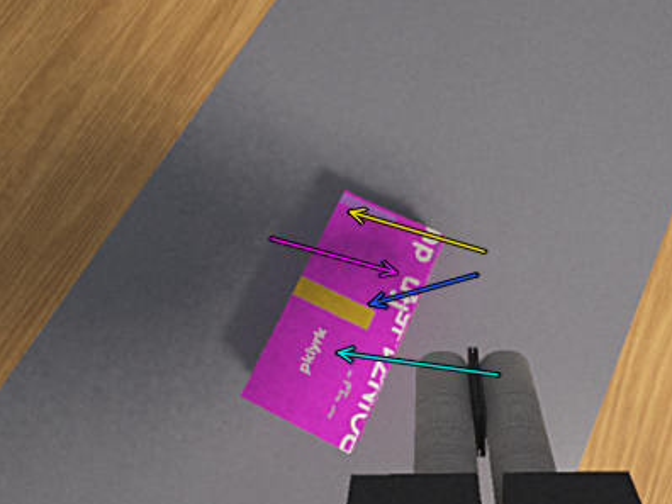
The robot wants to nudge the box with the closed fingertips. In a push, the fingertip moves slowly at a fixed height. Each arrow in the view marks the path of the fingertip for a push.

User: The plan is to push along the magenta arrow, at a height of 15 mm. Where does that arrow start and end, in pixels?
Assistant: From (271, 238) to (395, 272)

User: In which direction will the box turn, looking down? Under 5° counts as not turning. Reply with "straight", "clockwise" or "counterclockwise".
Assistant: clockwise
